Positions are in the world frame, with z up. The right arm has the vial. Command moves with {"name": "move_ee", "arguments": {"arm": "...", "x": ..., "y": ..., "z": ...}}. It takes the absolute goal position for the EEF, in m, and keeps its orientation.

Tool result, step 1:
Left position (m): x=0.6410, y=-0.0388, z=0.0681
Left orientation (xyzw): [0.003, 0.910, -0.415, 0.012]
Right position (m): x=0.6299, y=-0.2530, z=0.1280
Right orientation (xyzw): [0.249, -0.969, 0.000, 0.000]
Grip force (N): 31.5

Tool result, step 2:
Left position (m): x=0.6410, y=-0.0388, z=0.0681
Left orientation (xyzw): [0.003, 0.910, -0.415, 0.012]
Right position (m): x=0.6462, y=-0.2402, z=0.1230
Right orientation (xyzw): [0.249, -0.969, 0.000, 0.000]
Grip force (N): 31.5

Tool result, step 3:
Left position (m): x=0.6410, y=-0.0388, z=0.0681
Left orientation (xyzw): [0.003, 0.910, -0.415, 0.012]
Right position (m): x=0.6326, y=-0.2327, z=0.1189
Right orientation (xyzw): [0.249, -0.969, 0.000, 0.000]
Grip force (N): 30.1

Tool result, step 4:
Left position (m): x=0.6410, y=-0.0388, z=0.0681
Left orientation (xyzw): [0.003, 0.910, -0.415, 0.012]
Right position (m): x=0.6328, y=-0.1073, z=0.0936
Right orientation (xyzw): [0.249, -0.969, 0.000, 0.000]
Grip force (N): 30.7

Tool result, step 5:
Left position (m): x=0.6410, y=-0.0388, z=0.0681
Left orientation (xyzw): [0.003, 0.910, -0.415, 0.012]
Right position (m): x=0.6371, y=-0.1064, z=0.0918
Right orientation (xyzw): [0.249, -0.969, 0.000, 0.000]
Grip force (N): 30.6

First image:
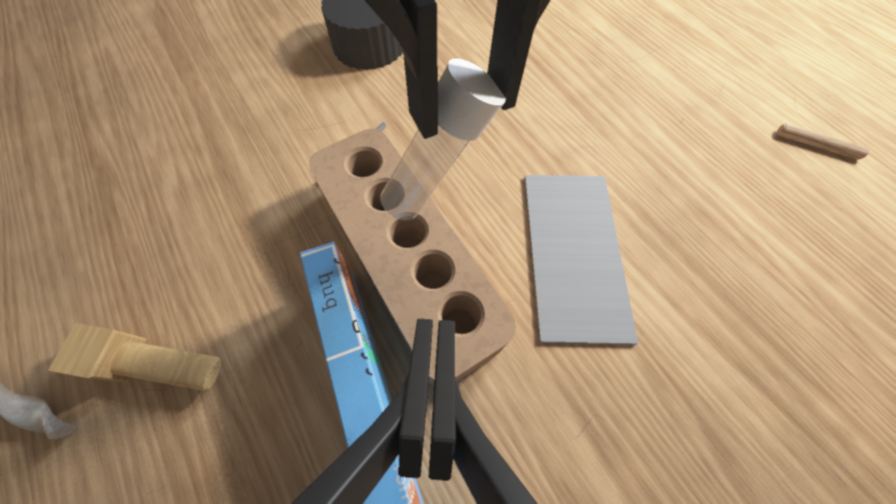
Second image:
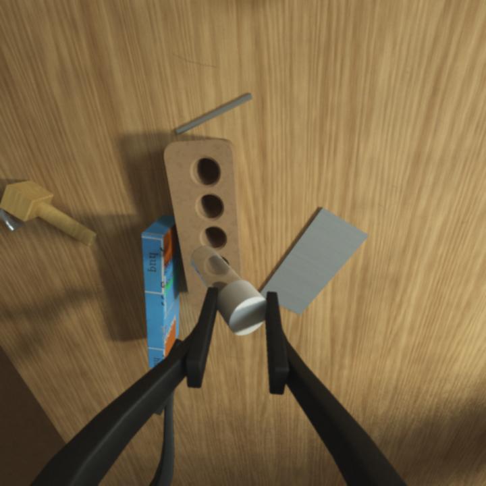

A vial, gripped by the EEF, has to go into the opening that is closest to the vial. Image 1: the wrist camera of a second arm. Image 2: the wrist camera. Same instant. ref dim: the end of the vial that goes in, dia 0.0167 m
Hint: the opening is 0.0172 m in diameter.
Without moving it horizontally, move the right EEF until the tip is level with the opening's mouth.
{"name": "move_ee", "arguments": {"arm": "right", "x": 0.6371, "y": -0.1064, "z": 0.0650}}

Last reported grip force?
30.6 N

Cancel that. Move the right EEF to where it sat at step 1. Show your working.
Now at x=0.6371, y=-0.1064, z=0.0918
Move by x=-0.0072, y=-0.1466, z=0.0362
x: 0.6371 - 0.0072 = 0.6299
y: -0.1064 - 0.1466 = -0.2530
z: 0.0918 + 0.0362 = 0.1280
So: {"name": "move_ee", "arguments": {"arm": "right", "x": 0.6299, "y": -0.2530, "z": 0.1280}}
